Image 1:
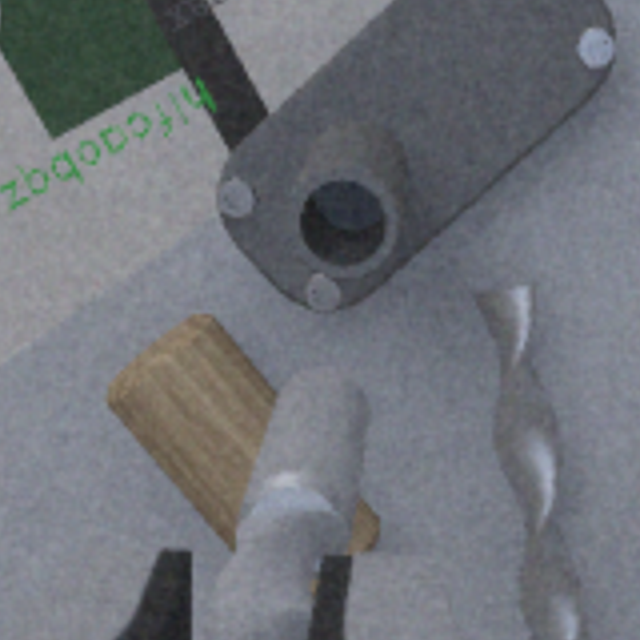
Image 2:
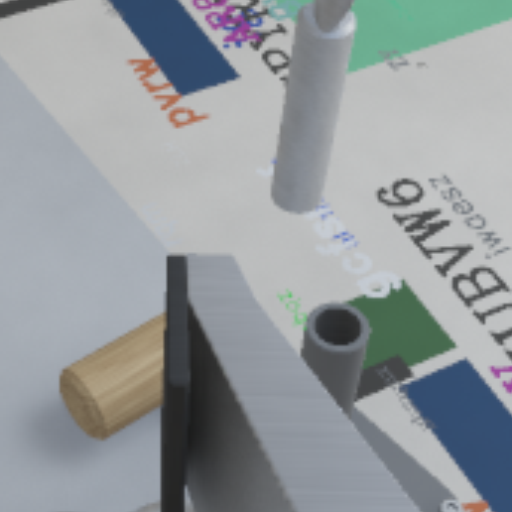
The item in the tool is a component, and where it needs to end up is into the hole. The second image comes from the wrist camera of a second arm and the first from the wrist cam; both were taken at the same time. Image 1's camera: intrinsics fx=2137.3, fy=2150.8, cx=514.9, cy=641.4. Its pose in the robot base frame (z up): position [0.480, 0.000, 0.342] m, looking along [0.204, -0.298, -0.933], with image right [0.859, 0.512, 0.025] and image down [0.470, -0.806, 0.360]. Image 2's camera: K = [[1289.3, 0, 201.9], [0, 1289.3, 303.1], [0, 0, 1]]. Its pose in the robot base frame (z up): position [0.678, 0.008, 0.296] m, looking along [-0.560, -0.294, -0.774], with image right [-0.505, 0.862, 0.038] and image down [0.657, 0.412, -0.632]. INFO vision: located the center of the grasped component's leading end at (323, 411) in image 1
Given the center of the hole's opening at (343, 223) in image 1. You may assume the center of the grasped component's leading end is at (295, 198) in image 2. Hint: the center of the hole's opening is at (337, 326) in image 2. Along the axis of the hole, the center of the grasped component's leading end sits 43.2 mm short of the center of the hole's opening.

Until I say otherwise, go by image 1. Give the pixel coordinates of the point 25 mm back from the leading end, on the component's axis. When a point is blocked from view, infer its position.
(309, 466)
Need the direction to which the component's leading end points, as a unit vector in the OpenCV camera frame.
[-0.03, -0.34, 0.94]
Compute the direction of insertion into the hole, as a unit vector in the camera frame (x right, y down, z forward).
[-0.02, -0.36, 0.93]
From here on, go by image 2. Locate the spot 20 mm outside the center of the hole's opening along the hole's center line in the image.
(348, 272)
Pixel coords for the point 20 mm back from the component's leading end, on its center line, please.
(307, 129)
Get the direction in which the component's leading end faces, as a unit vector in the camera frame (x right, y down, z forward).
[-0.06, 0.63, 0.78]
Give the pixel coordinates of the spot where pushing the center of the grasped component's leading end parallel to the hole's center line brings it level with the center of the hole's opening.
(278, 323)
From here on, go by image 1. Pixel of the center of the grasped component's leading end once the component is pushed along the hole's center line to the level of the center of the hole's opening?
(341, 328)
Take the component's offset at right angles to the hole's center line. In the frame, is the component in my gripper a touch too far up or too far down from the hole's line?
down
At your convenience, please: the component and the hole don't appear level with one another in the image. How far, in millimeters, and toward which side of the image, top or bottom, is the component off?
Toward the bottom, 14 mm
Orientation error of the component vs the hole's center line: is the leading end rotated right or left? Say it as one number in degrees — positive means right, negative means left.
-0.2
